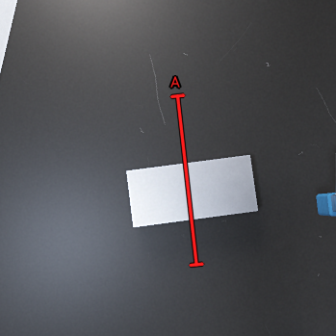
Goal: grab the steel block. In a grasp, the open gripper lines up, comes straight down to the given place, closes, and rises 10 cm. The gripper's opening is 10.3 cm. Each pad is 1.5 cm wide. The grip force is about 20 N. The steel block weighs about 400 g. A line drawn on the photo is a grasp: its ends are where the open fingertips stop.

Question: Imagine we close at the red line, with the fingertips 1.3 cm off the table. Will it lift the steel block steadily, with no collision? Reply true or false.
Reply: true
